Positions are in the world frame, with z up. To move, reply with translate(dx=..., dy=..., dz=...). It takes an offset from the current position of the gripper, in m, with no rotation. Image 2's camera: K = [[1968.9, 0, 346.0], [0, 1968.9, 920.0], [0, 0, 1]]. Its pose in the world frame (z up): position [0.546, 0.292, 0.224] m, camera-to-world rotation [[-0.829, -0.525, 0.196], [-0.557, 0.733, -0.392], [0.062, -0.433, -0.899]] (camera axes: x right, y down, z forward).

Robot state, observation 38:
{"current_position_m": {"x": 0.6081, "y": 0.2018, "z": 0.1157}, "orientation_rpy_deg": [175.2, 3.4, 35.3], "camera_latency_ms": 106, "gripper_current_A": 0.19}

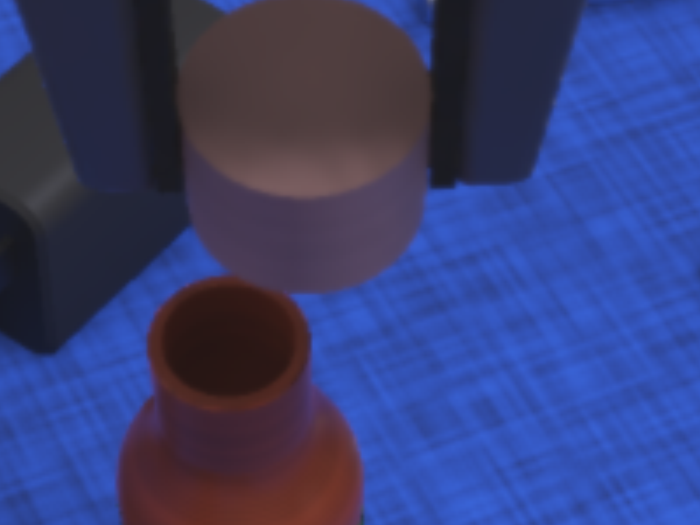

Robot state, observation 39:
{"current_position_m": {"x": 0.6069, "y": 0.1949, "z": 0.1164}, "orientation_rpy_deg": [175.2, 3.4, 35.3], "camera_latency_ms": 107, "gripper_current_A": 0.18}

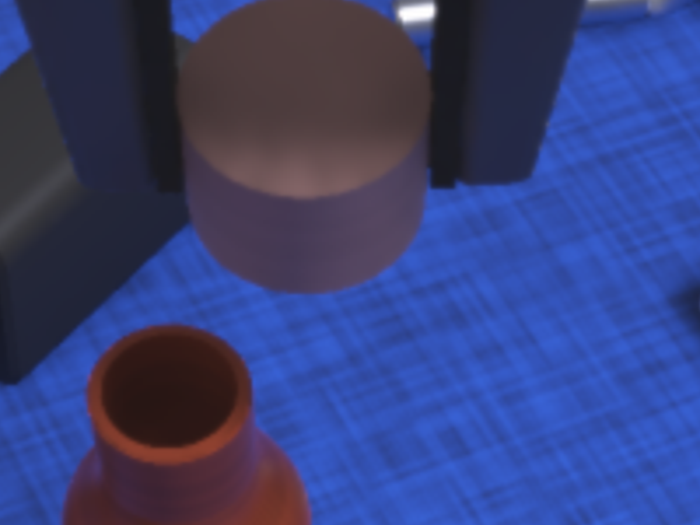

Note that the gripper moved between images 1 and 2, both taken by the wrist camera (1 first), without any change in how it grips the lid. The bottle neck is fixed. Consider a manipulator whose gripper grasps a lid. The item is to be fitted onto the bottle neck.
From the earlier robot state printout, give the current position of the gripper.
{"x": 0.6069, "y": 0.1949, "z": 0.1164}
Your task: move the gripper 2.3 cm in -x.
translate(dx=-0.0230, dy=0.0000, dz=0.0000)
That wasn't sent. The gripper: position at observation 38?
{"x": 0.6081, "y": 0.2018, "z": 0.1157}
